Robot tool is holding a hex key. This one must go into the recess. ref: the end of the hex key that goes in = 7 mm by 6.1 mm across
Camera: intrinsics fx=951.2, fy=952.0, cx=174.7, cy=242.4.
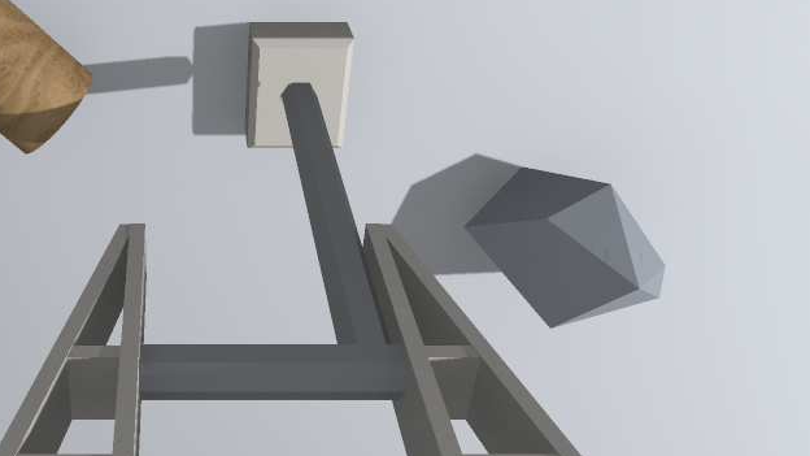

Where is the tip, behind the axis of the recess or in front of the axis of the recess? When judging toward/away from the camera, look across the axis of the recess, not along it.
in front
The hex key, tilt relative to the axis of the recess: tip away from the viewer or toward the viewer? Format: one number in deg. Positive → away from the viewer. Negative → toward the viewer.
0
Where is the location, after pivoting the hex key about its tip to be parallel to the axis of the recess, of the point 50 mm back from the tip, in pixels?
[335, 232]
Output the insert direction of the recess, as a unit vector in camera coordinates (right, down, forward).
[0.00, -0.55, 0.84]
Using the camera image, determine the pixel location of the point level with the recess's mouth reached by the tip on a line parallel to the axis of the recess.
[295, 79]
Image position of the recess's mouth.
[296, 98]
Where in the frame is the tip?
[299, 96]
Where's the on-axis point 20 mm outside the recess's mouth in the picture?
[308, 142]
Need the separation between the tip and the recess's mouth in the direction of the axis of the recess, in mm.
8.2 mm
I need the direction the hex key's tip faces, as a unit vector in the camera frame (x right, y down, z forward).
[0.00, -0.55, 0.84]
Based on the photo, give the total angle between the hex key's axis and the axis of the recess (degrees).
0°
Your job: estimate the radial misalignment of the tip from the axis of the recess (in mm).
4.2 mm
